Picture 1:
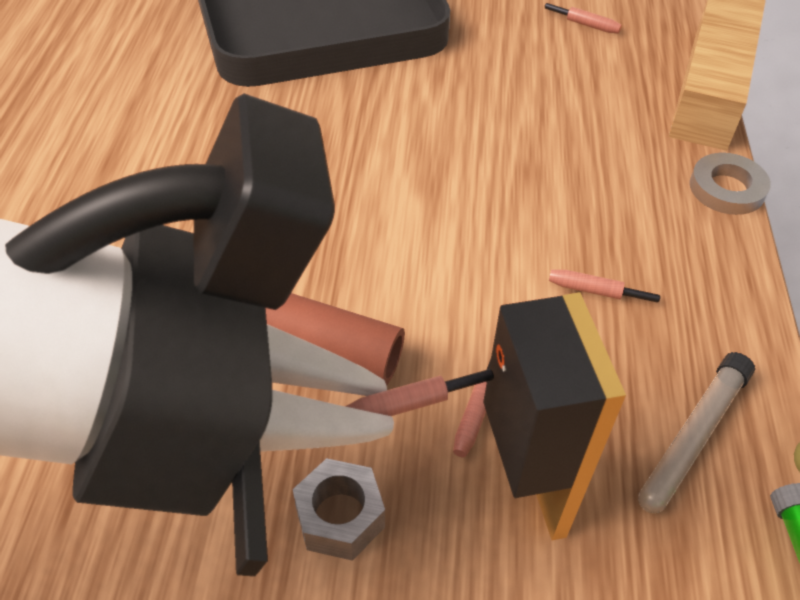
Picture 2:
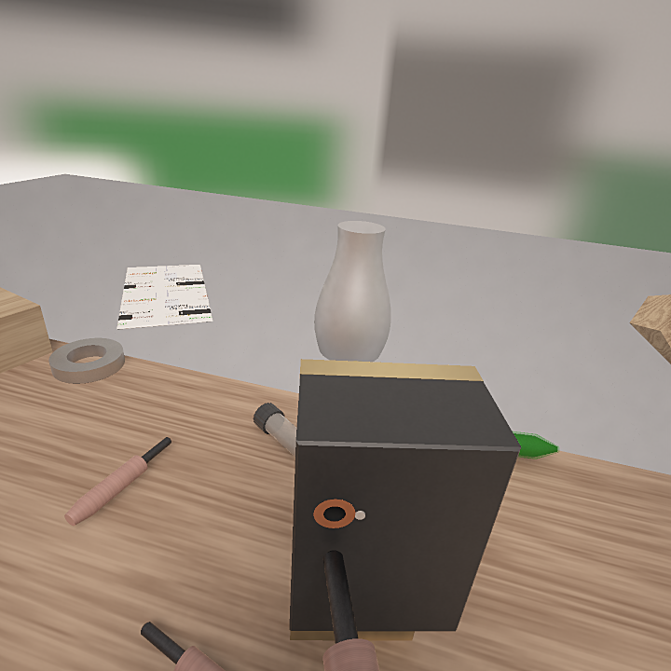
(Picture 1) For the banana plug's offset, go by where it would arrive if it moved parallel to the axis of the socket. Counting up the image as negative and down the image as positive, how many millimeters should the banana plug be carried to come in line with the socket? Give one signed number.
-5.4 mm
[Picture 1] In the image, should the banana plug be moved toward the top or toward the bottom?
Top
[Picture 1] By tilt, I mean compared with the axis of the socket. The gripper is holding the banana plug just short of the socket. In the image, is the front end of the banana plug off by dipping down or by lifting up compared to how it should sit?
up
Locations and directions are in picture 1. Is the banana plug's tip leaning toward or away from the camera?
It's leaning away from the camera.
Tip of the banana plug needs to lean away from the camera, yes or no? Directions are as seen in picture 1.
No
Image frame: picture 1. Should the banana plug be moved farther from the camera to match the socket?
No
